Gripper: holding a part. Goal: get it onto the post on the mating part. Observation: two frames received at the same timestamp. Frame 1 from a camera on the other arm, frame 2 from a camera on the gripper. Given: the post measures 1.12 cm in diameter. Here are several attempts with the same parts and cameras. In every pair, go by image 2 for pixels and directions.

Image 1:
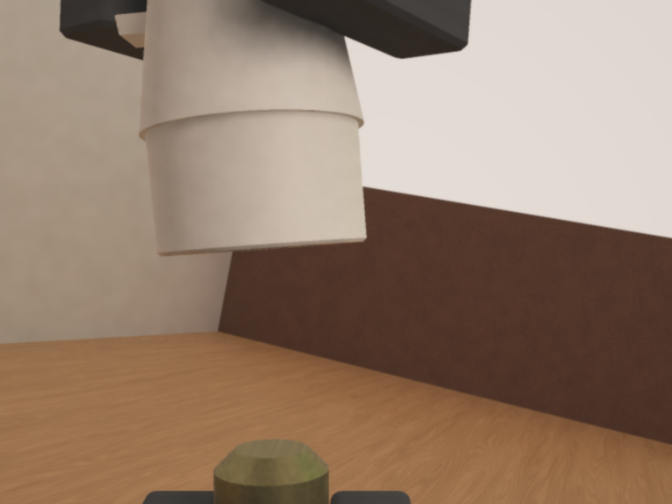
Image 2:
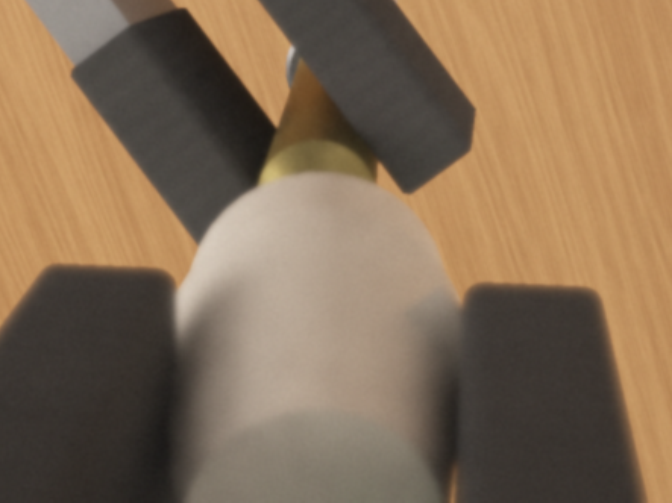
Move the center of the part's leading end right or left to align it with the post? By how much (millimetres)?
2 mm left
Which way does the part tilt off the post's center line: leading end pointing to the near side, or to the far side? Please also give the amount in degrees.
3.3° to the far side
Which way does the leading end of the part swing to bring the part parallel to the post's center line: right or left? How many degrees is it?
2.7° right
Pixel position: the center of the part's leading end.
(318, 296)

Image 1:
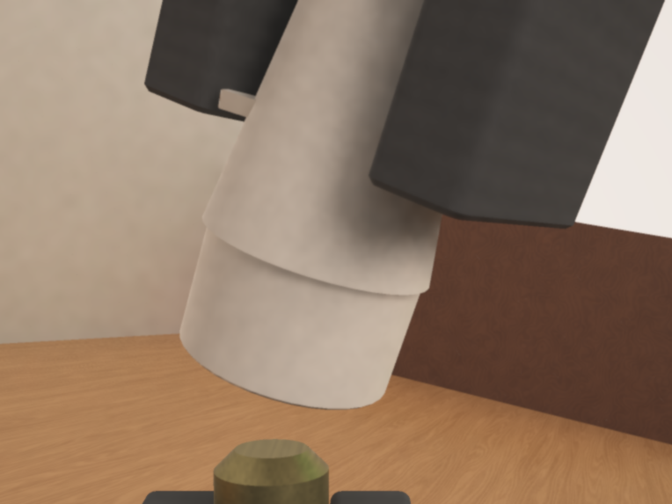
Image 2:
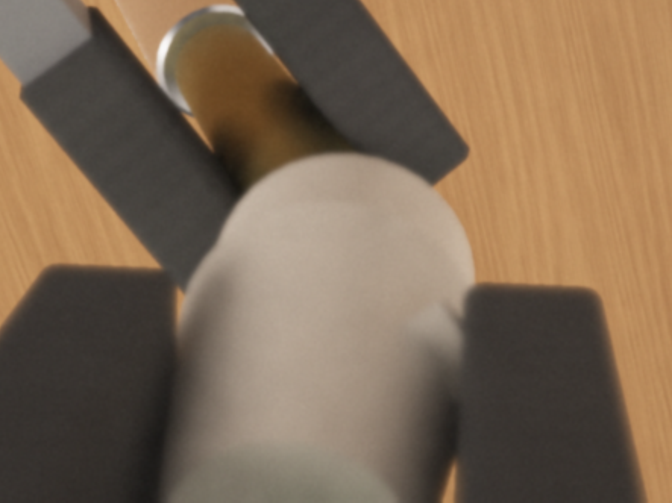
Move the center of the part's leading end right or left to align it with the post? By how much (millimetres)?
2 mm right
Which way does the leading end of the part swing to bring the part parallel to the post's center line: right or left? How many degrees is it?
21.4° left
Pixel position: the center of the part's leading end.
(345, 275)

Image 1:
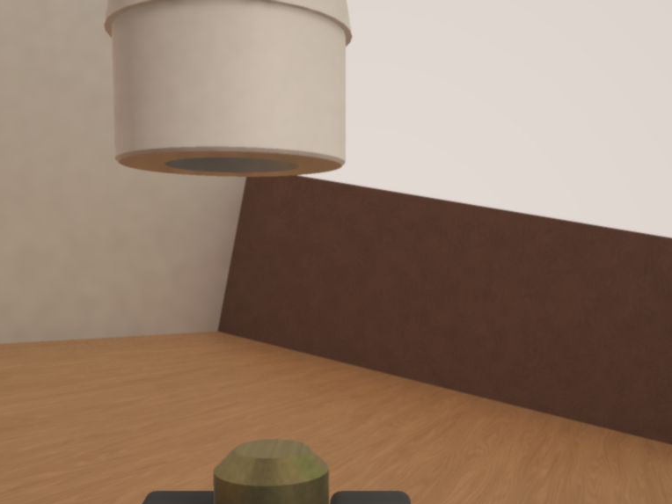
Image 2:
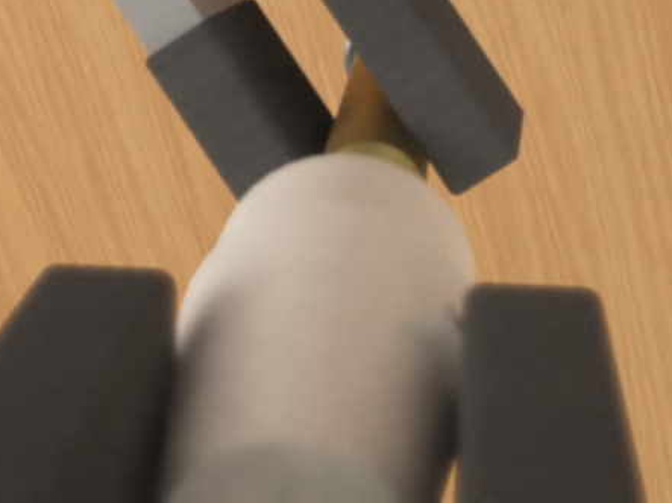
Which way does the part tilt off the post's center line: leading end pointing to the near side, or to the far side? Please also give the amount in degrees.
0.0°
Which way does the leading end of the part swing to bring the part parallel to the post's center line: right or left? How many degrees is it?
0.0°
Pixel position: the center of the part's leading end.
(345, 275)

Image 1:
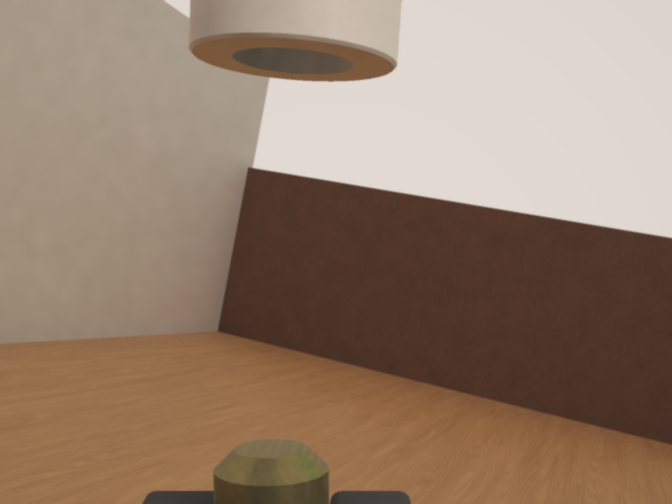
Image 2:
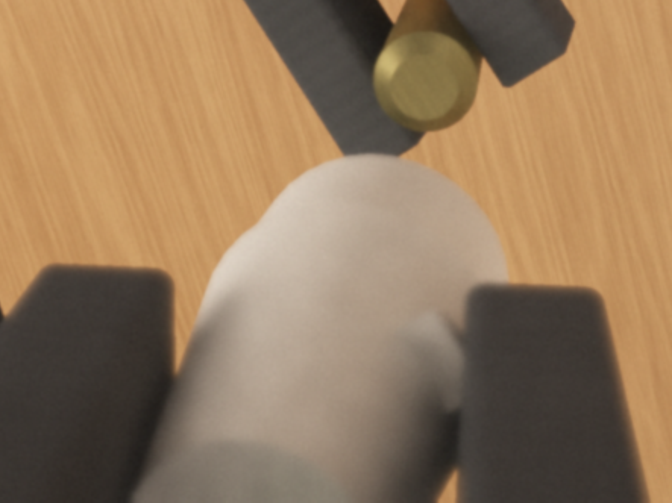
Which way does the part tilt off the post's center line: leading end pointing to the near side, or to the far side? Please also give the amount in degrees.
1.3° to the near side
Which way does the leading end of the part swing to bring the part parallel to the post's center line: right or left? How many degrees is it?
4.2° left
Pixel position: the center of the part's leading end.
(380, 276)
